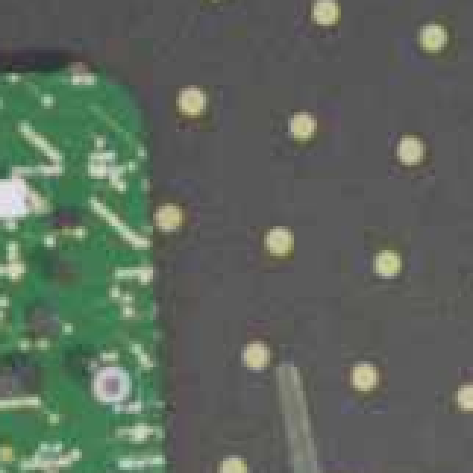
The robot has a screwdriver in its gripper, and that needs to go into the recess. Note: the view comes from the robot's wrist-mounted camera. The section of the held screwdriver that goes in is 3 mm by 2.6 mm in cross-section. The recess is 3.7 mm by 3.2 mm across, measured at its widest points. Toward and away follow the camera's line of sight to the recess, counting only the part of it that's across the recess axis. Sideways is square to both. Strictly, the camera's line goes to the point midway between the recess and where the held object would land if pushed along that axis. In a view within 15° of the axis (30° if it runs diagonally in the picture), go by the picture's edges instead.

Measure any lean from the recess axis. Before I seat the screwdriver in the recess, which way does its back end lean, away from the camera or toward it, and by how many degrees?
Toward the camera, by 7.5 degrees.

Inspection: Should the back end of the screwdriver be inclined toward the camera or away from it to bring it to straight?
The back end should be inclined 7.5° away from the camera.

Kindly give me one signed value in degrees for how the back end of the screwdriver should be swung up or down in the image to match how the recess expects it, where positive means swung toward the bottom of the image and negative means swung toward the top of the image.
-18.1°

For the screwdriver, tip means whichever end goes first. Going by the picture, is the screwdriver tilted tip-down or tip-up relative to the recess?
tip-up

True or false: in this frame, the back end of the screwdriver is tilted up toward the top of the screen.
False

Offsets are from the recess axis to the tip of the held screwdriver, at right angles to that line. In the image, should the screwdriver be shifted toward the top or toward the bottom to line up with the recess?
Toward the bottom

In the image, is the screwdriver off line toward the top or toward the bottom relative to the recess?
Toward the top

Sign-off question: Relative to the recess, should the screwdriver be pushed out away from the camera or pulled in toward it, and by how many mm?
In toward the camera, 13.7 mm

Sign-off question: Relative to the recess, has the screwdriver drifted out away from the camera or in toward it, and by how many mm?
Out away from the camera, 13.7 mm

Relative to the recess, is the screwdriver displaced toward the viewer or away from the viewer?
Away from the viewer
